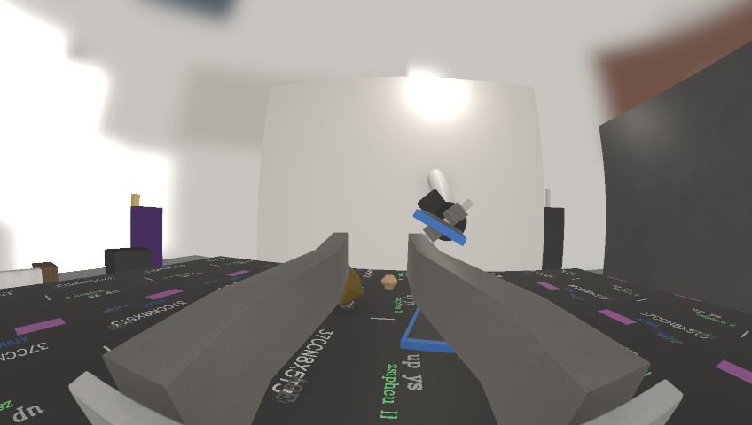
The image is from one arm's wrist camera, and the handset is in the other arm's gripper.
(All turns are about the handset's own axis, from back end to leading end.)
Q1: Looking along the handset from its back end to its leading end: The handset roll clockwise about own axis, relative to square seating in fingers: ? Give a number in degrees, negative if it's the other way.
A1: +22

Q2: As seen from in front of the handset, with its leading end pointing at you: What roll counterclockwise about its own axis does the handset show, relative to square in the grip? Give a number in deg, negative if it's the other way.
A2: +22

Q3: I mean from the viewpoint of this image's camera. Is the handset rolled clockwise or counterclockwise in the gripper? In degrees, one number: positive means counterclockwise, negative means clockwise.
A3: +22
